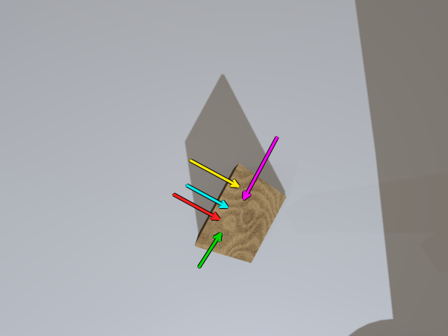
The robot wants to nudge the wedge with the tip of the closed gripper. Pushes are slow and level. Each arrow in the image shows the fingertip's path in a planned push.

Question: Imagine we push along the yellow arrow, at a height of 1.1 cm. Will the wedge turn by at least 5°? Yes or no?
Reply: Yes

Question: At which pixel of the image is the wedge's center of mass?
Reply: (236, 212)

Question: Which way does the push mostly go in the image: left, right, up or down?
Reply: right

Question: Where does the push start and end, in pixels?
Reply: From (190, 160) to (237, 186)
